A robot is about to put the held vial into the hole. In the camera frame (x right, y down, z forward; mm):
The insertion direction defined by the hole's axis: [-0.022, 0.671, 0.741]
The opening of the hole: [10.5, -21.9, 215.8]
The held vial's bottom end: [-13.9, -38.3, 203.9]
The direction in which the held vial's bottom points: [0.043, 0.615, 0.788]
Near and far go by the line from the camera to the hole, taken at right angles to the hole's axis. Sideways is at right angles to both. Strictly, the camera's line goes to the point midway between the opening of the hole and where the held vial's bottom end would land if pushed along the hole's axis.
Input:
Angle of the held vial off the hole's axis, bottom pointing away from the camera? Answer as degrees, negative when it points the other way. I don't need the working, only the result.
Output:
4
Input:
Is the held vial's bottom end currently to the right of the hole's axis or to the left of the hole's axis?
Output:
left
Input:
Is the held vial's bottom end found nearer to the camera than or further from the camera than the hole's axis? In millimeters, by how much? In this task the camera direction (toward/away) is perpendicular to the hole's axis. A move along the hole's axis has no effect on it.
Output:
further, 4.0 mm
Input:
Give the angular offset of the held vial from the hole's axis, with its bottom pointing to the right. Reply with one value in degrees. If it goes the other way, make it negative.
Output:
4
